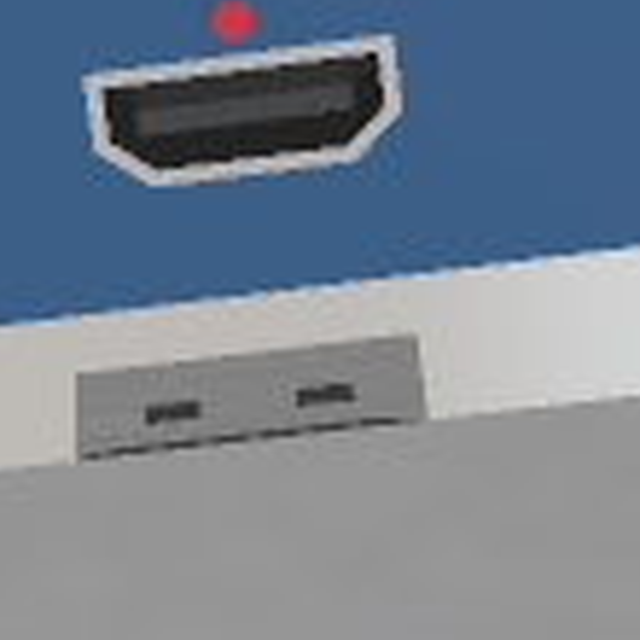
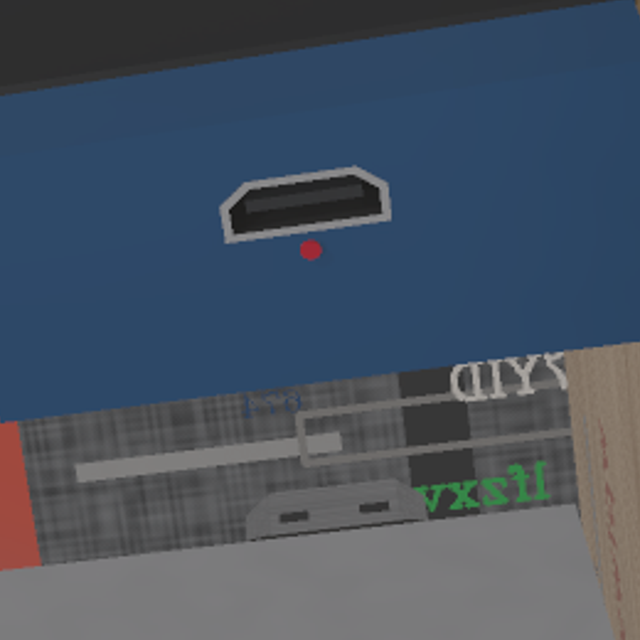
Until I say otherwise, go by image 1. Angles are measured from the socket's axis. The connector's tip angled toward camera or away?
toward
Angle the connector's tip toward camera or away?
away
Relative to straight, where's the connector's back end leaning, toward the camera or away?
It's leaning away from the camera.
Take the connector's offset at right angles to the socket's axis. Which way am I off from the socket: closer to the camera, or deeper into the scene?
Closer to the camera.
